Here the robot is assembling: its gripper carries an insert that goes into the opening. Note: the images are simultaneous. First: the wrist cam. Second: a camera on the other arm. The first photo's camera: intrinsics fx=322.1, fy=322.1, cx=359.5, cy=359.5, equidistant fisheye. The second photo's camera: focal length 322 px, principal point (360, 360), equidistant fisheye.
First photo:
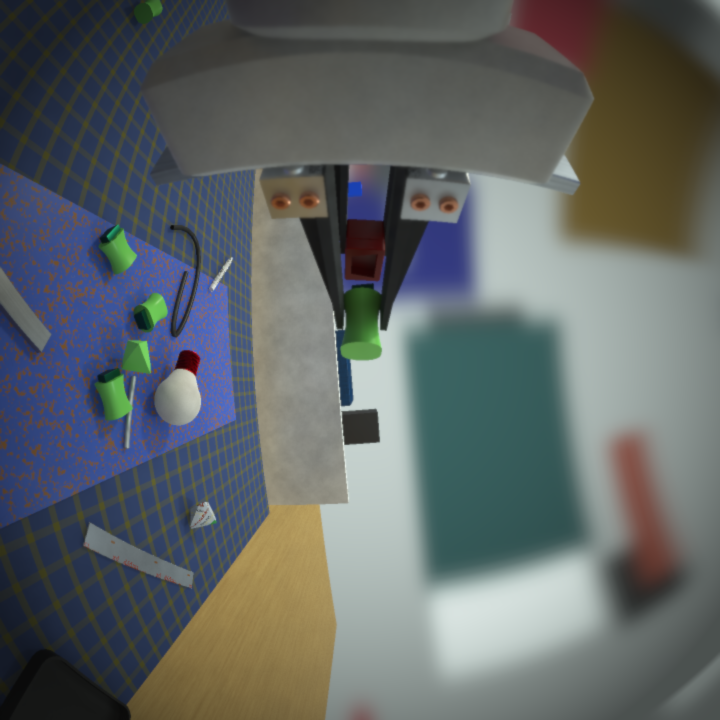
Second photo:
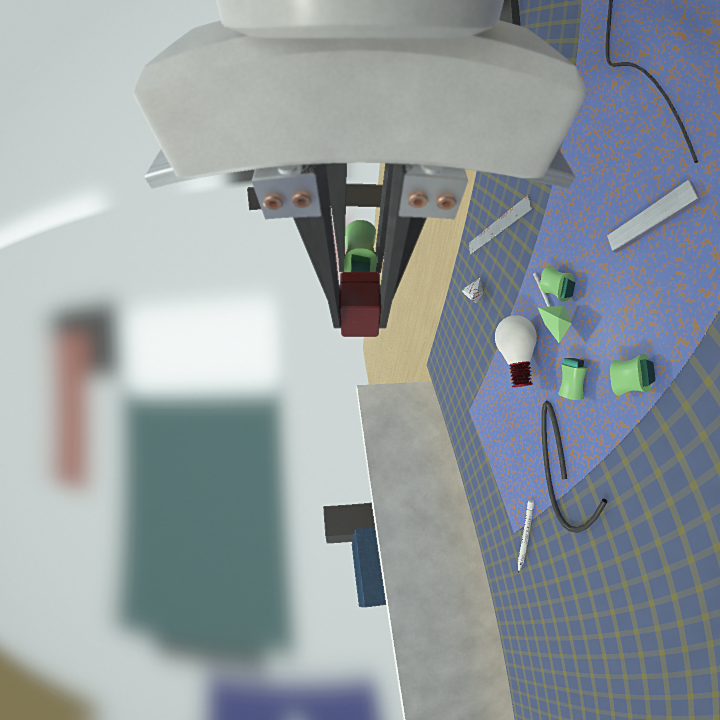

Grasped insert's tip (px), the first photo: (362, 291)
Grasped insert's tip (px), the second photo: (360, 272)
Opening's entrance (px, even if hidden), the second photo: (359, 288)
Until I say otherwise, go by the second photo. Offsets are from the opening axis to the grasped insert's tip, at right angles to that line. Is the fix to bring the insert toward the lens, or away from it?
Toward the lens, 3 mm.
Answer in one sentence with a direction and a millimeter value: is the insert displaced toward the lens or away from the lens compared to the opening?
It is displaced 3 mm away from the lens.
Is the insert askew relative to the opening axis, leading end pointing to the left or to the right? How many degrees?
0 deg
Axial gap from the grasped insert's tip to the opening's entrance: 16 mm
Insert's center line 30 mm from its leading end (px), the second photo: (360, 242)
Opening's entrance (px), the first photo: (363, 266)
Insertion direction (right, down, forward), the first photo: [0.02, -0.93, 0.36]
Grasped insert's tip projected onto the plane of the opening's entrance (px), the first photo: (363, 269)
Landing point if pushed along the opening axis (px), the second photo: (360, 292)
